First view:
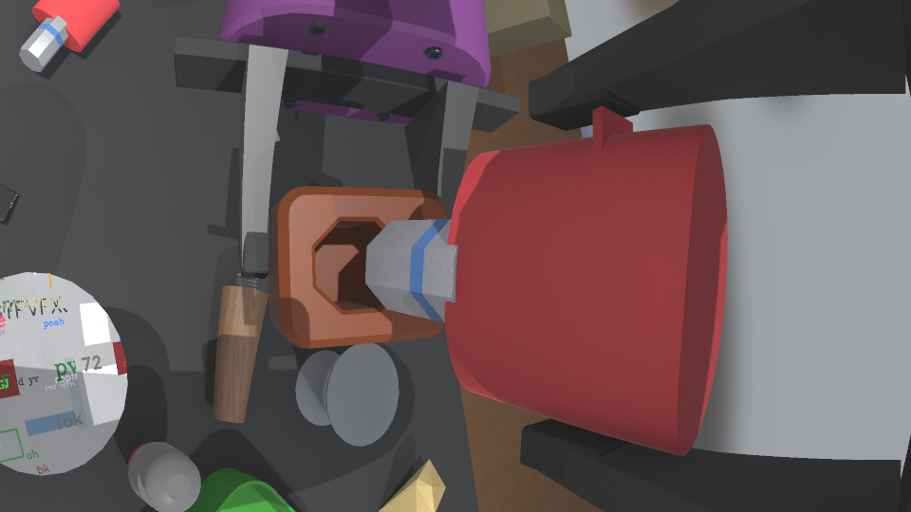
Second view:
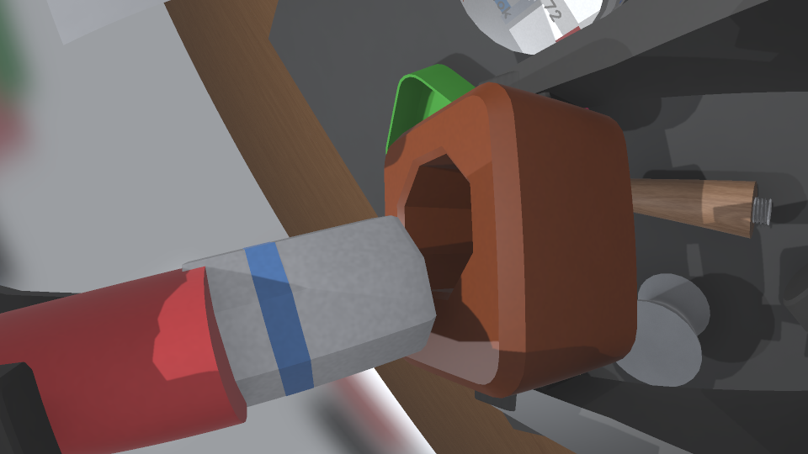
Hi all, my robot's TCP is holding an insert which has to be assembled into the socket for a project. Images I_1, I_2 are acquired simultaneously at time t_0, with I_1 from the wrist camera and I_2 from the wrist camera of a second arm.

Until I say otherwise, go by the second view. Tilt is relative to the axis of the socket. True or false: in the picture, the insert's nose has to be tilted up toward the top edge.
False
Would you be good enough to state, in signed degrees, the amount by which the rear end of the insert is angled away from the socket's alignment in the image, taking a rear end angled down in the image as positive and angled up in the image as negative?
+13.3°
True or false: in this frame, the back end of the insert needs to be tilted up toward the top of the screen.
True
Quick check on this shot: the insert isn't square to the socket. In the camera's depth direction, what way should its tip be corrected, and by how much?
Away from the camera, 3.3°
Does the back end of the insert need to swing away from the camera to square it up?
No
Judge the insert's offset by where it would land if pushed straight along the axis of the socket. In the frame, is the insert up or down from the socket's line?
It's down from the line in the frame.
